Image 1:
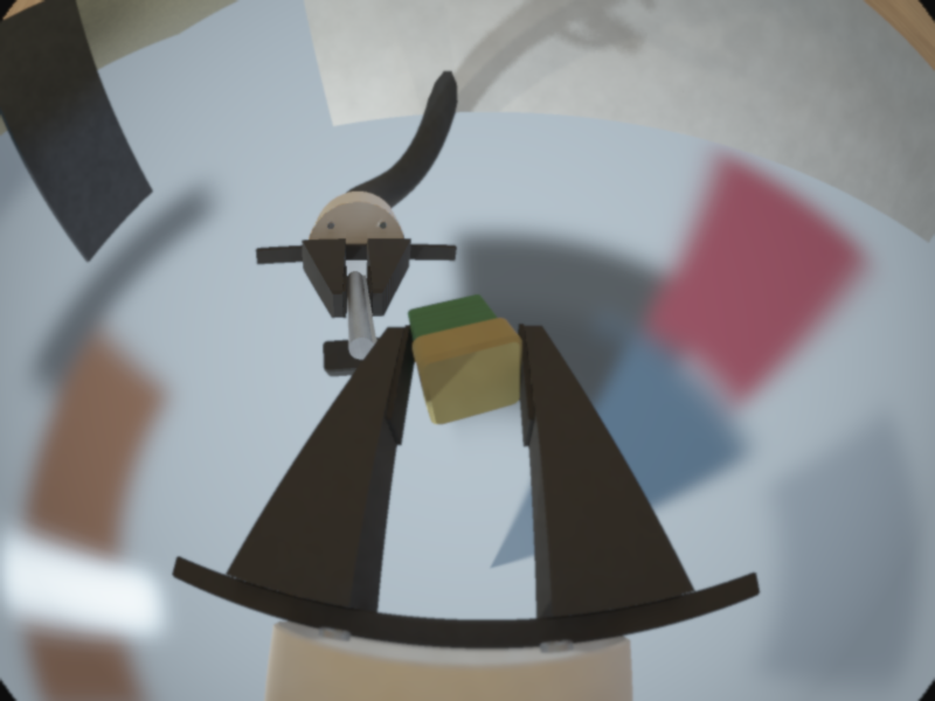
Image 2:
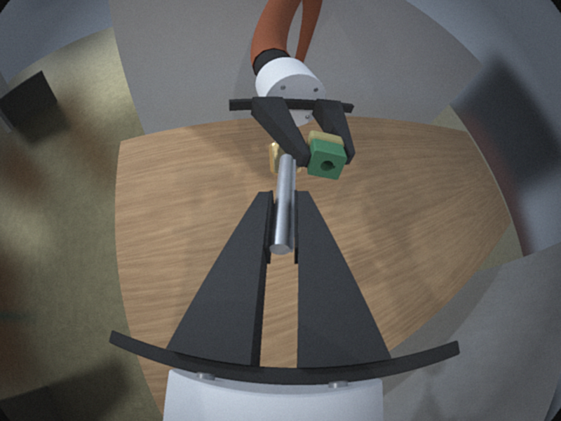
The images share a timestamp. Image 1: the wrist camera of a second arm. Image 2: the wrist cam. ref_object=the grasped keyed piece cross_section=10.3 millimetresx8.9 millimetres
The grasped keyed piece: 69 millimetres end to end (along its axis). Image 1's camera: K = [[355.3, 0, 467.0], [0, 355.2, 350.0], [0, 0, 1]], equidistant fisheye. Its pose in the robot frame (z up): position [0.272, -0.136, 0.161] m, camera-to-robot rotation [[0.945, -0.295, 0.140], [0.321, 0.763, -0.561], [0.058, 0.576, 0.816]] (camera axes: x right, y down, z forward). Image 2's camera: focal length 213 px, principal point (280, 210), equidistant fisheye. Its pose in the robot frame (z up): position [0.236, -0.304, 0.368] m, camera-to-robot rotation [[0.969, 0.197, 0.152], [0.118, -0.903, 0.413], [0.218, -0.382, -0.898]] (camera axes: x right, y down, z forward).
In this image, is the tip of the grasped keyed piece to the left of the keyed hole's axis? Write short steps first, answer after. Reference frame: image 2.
Tip at (286, 159), keyed hole at (327, 166)
Gap along the axis ≈ 7.7 mm
Pushed straight in, it lands at (286, 153)
Its miss has a component of 38.8 px left
Scale that way ≈ 1.42 px/mm
Offset = 38.8 / 1.42 = 27.3 mm
=> Yes
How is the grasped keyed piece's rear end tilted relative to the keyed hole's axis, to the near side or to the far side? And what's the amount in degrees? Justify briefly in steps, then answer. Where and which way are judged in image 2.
If it were straight, the grasped keyed piece would be seen about 34° from end-on
It's seen about 33° from end-on
Its rear end leans 34 - 33 = 1° to the near side, so its tip points to the far side
=> Near side, 1°
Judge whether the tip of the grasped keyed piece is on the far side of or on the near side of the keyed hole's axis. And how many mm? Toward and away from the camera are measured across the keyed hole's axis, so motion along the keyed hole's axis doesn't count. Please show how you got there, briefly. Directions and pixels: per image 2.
Image 2: tip at (286, 159), keyed hole at (327, 166)
Image 1: tip at (361, 348), keyed hole at (448, 330)
Let g be the gap along the axis, d the offset away from image 2's camera, and s the offset to the right in image 2
s ≈ -27.4 mm
In image 2 it looks -9.6 mm out along the axis: 0.59 g + 0.8 d + 0.12 s = -9.6
In image 1 it looks -30.3 mm across the axis (right is positive): 0.57 d + 0.82 s = -30.3
Solving: g = 7.9 mm, d = -13.7 mm
=> Near side, 13.7 mm
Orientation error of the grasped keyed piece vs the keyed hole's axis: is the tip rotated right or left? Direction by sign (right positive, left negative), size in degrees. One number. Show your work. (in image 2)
Tip at (286, 159)
50 mm back along its center line: (282, 216)
If it were straight, that would be at (284, 217)
The difference has a component of 1.7 px left
At about 2.03 px/mm, that's 1.7 / 2.03 = 0.8 mm
Its rear end leans asin(0.8 / 50) = 1° that way, so its tip points right
=> 1
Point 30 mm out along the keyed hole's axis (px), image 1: (430, 293)
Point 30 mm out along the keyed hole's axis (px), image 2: (332, 194)
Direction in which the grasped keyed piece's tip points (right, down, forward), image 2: [0.06, -0.72, 0.69]
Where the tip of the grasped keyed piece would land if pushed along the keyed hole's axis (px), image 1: (362, 361)
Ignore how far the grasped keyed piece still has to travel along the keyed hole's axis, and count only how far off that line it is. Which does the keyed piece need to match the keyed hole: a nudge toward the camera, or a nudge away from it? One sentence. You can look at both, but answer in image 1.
It needs a nudge toward the camera.
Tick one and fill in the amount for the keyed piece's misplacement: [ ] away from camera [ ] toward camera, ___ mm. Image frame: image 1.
Away from camera, 2.9 mm
